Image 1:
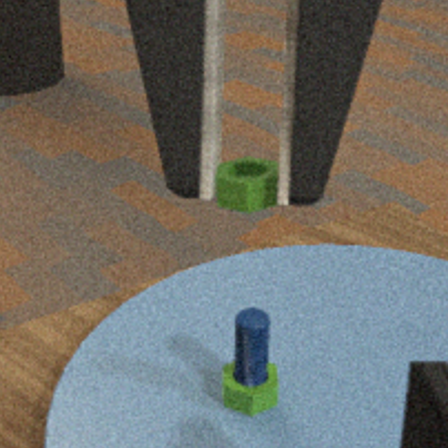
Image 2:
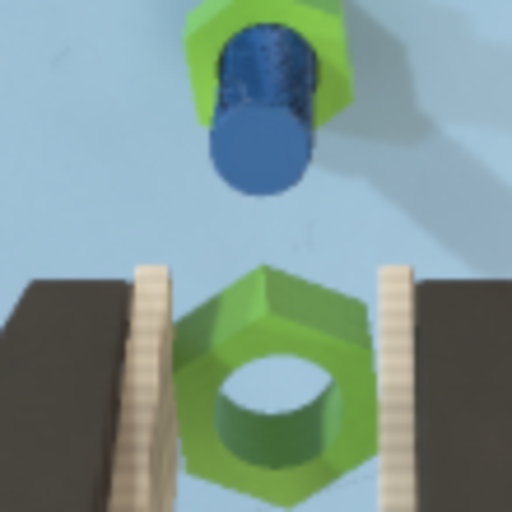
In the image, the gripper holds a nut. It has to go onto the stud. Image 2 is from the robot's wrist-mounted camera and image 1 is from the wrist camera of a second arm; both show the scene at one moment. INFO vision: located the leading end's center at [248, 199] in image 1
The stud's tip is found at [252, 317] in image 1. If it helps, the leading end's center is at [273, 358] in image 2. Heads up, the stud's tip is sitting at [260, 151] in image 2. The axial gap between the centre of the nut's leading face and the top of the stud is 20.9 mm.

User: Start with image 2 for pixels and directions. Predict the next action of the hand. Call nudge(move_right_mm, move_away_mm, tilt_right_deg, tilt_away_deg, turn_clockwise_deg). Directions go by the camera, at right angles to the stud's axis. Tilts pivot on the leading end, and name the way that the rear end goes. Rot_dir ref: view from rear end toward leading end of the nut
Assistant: nudge(-1.6, -2.3, -5, -3, 0)
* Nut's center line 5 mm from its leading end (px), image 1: [247, 170]
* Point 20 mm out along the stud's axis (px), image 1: [256, 212]
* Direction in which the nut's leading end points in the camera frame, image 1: [0.08, 0.84, 0.54]
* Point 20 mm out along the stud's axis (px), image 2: [244, 305]
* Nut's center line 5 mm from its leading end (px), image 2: [278, 412]
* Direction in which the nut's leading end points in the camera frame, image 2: [-0.08, -0.39, 0.92]
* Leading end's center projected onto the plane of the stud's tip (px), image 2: [286, 191]
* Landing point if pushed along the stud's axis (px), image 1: [245, 308]
